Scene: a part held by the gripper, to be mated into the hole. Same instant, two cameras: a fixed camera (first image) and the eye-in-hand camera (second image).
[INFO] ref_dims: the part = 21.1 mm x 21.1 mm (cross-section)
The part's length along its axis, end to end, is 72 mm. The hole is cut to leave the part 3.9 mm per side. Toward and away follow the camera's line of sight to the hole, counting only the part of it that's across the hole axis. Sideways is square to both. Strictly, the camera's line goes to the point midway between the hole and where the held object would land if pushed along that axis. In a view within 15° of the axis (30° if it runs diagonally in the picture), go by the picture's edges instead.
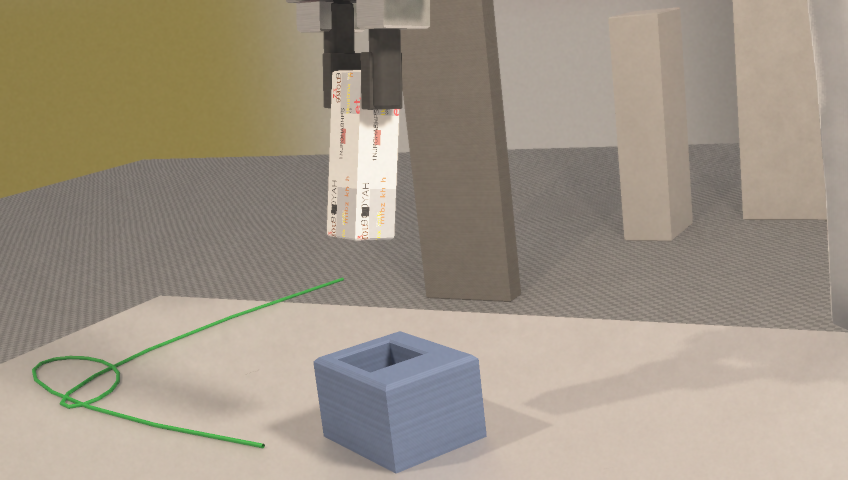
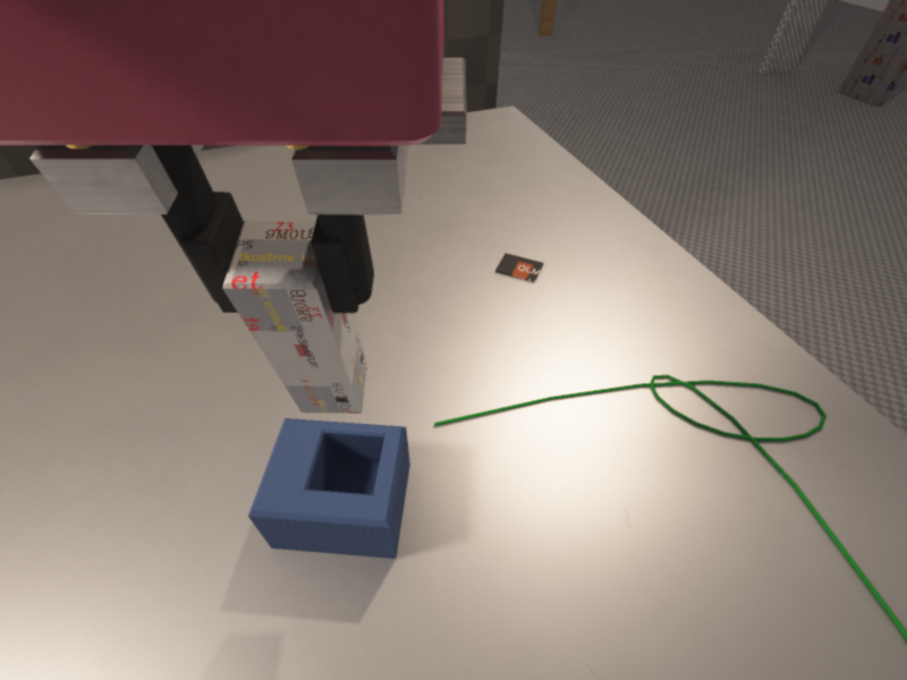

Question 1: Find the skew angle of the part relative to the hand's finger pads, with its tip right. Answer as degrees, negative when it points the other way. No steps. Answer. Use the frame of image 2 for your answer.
-1

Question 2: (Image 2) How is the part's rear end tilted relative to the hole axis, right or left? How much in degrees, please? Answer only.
4 degrees left

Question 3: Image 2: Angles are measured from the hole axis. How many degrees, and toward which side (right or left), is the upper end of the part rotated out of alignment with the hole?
4° to the left

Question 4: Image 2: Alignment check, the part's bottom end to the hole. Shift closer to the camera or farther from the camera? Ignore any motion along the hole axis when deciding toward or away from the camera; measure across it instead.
Farther

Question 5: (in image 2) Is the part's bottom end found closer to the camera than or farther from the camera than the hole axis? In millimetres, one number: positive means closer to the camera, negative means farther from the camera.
1.6

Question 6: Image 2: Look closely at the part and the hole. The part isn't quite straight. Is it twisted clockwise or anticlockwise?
anticlockwise

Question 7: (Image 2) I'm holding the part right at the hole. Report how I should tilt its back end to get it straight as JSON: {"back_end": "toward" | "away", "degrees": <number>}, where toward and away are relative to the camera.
{"back_end": "away", "degrees": 11}

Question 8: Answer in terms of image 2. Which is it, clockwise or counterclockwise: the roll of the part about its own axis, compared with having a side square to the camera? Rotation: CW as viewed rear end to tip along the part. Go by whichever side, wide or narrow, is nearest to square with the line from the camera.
Clockwise
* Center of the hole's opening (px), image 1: (380, 355)
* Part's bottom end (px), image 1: (360, 237)
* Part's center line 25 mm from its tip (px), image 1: (362, 180)
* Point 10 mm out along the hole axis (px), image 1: (377, 333)
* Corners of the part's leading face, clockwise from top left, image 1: (329, 236), (364, 235), (391, 239), (355, 240)
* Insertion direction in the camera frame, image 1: [0.11, 0.97, 0.22]
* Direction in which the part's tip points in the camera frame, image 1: [-0.04, 1.00, 0.09]
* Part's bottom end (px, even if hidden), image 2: (336, 387)
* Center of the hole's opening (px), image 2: (347, 461)
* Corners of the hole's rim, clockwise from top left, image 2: (323, 431), (384, 435), (372, 493), (306, 488)
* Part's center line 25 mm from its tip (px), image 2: (321, 352)
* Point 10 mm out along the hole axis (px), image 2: (343, 449)
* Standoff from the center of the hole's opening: 53.7 mm
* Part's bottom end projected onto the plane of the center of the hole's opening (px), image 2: (356, 461)
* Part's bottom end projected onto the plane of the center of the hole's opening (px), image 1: (375, 353)
